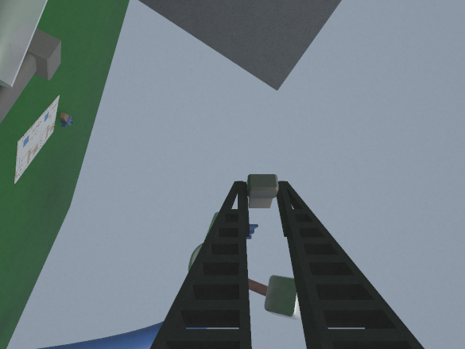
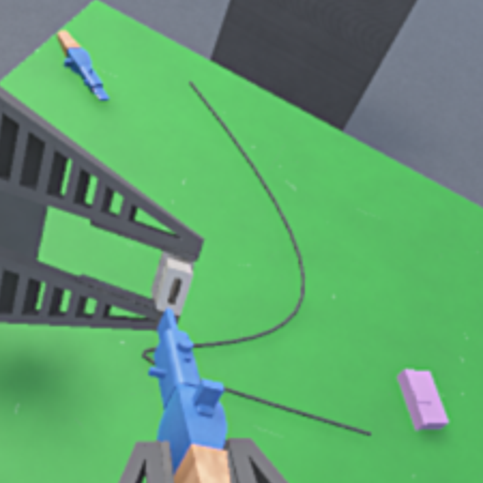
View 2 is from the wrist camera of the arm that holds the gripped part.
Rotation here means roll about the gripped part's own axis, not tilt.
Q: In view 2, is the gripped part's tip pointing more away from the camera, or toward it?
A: Away
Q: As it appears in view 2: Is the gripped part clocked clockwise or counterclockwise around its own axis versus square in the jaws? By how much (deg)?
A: 20° clockwise
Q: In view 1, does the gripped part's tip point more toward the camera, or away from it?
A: Toward
